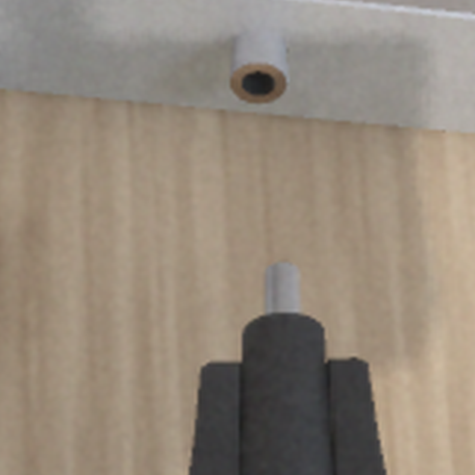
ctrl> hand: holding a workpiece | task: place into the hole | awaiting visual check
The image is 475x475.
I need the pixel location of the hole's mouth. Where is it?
x=258, y=83

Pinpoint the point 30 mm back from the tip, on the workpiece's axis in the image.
x=287, y=469

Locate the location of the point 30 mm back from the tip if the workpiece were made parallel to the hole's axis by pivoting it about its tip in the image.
x=282, y=469

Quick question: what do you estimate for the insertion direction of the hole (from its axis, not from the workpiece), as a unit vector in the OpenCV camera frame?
[0.00, -0.70, 0.72]

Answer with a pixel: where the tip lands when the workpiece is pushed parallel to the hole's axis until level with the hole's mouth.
x=281, y=101

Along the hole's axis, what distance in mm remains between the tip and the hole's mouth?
36 mm

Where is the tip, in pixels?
x=281, y=268

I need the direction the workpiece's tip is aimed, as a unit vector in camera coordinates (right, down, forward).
[-0.02, -0.70, 0.72]

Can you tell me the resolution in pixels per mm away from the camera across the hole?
4.1

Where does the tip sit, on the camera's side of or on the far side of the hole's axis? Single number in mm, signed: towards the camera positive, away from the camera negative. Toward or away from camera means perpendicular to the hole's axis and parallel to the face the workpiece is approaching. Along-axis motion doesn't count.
-4

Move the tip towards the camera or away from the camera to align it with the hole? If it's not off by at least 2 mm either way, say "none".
Towards

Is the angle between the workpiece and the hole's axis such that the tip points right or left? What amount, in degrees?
Left, 1.2°

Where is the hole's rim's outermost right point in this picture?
x=275, y=84
